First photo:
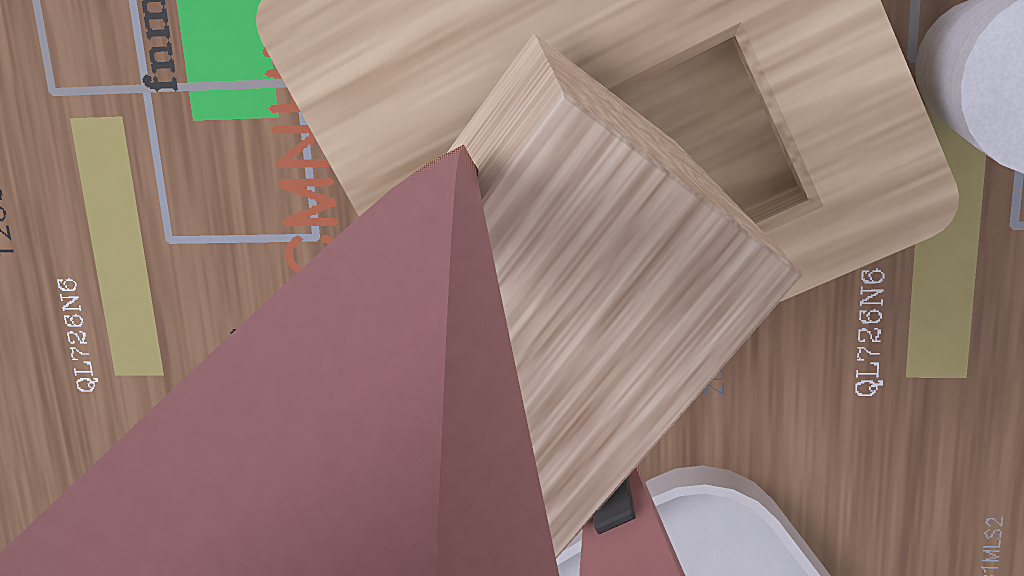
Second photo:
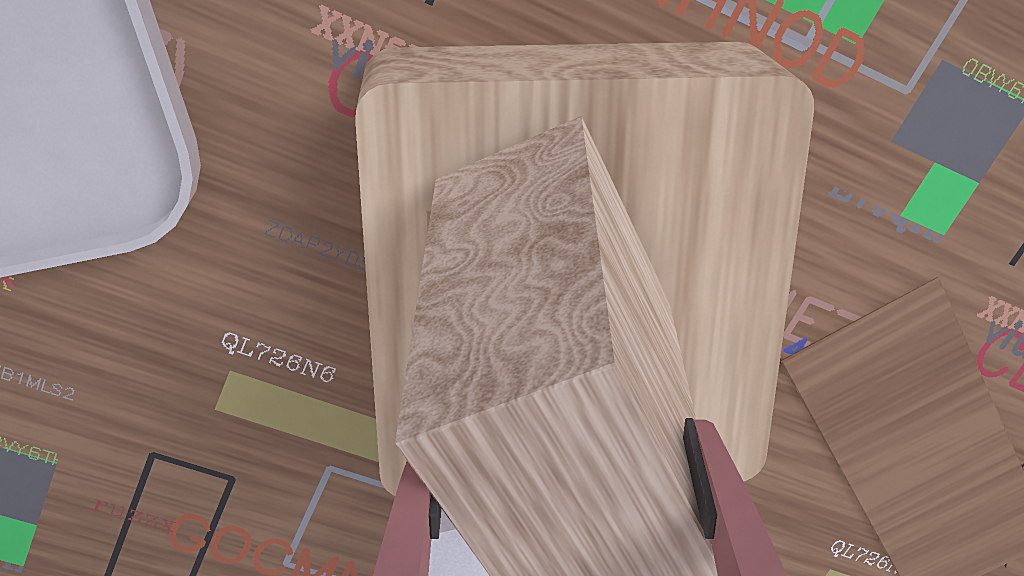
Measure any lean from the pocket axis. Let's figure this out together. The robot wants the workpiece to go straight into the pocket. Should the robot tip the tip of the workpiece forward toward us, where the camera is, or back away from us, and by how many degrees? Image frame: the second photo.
Back away from us, 6 degrees.

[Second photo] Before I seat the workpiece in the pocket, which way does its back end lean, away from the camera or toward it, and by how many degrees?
Away from the camera, by 6 degrees.

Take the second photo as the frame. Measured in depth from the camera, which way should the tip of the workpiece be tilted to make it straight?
Away from the camera

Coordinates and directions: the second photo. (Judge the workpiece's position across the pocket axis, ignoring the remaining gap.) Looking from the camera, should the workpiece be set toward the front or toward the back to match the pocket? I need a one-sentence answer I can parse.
It should be set toward the back.

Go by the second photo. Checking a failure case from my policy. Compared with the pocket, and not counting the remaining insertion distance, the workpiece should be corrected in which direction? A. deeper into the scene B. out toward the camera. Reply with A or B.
A

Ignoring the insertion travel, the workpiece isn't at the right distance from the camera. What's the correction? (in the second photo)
Move it farther from the camera.

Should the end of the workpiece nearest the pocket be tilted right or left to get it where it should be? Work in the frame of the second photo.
left

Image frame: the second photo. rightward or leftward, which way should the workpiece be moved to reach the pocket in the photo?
leftward

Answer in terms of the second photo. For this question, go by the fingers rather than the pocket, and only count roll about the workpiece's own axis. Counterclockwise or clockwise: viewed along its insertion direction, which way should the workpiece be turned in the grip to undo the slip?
It should be turned clockwise in the grip.

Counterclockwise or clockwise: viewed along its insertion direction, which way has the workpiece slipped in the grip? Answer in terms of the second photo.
It has slipped counterclockwise in the grip.

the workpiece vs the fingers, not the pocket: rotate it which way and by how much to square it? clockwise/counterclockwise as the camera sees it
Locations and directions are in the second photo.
clockwise, 26°

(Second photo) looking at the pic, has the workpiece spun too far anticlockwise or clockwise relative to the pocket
anticlockwise

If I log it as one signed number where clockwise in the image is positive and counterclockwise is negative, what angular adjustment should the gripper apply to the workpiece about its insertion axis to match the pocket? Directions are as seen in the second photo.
26°
